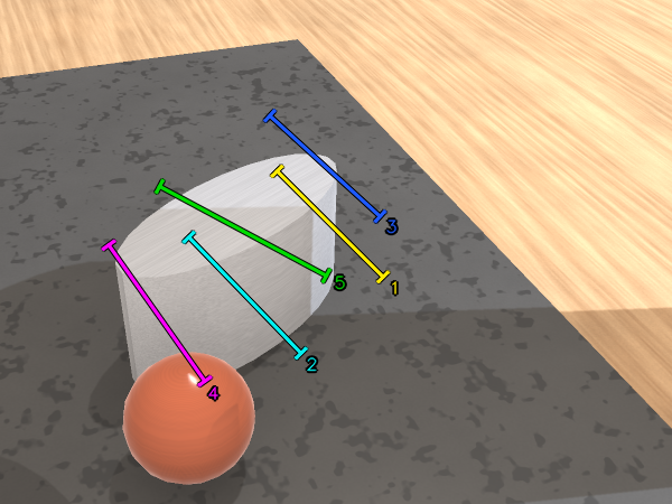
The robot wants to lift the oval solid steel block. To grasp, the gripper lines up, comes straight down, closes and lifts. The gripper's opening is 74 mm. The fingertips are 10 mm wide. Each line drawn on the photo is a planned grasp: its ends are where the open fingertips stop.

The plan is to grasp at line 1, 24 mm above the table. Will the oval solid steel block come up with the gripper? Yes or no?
No
